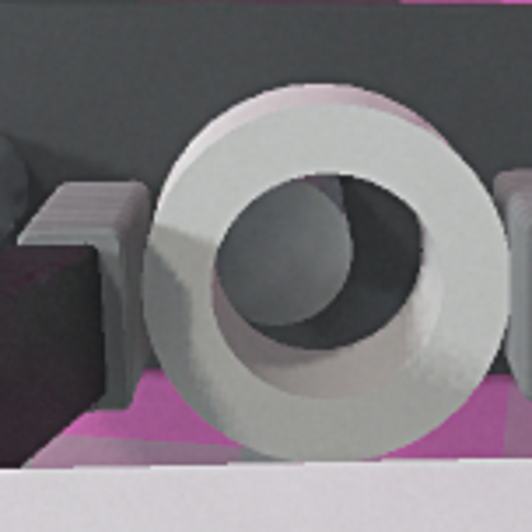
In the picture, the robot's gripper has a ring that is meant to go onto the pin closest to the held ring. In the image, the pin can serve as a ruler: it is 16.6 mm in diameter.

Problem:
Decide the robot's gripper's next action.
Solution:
Move the ring 4.6 mm left. Then slide it straight on.
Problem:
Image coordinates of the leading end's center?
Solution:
(318, 249)
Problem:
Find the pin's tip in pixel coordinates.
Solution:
(275, 251)
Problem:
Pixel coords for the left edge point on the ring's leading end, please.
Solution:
(152, 250)
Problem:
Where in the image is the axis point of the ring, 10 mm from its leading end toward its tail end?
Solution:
(323, 270)
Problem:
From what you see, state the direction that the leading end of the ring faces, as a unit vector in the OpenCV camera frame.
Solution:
[-0.02, -0.21, 0.98]
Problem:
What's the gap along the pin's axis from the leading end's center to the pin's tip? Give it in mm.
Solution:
Unclear from nearly end-on: probably 0 to 18 mm. A look from the side would settle it.
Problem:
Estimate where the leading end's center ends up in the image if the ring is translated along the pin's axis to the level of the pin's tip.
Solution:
(317, 241)
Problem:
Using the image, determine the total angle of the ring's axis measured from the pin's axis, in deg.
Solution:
1.5
